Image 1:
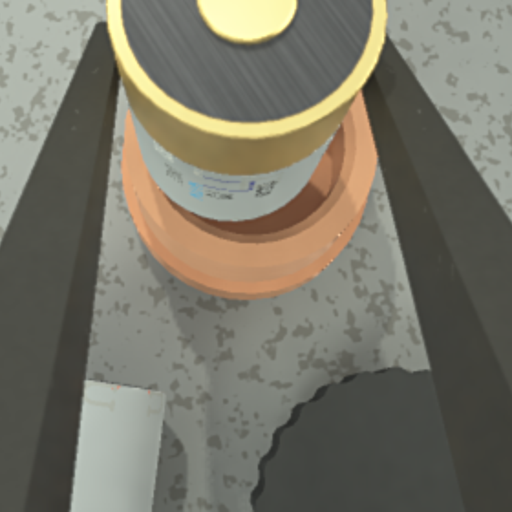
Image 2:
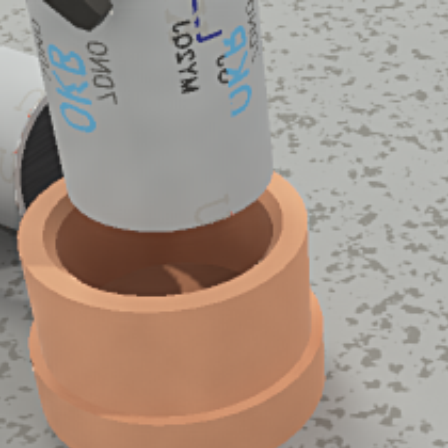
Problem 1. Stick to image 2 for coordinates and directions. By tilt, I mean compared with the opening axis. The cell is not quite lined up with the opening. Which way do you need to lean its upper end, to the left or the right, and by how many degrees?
To the right, 2°

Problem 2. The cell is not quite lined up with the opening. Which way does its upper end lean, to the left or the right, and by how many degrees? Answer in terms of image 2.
To the left, 2°

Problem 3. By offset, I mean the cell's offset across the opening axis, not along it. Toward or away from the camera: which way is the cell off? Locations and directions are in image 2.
Away from the camera

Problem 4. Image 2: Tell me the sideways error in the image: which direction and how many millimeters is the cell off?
Right, 2.1 mm

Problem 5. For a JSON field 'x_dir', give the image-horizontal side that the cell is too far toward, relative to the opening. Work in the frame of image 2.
right
